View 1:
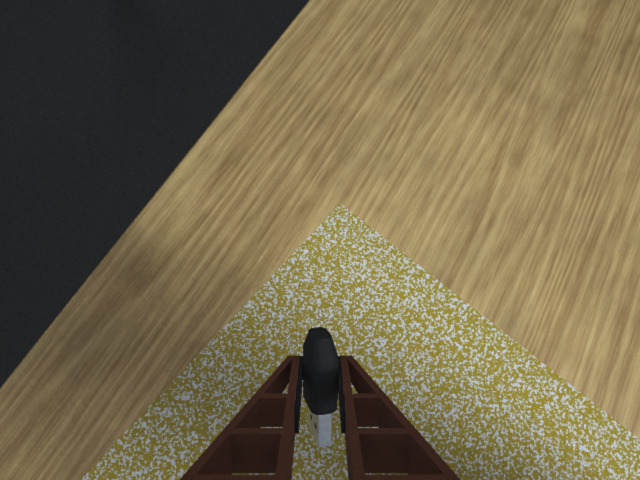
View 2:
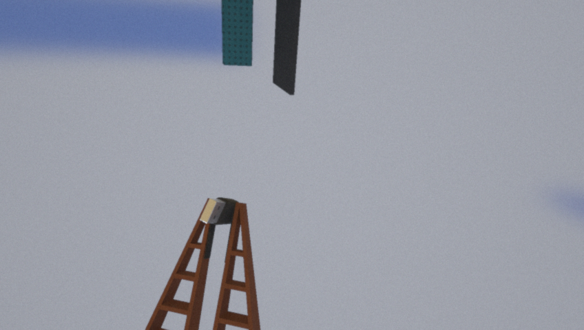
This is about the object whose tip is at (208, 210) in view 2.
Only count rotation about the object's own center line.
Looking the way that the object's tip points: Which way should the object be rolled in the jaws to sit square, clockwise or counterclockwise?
Clockwise
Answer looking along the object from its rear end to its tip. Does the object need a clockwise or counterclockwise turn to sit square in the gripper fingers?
Clockwise
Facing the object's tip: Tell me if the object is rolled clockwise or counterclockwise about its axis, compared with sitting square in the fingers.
Clockwise
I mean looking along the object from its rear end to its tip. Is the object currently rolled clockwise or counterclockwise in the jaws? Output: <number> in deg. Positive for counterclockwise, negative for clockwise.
16
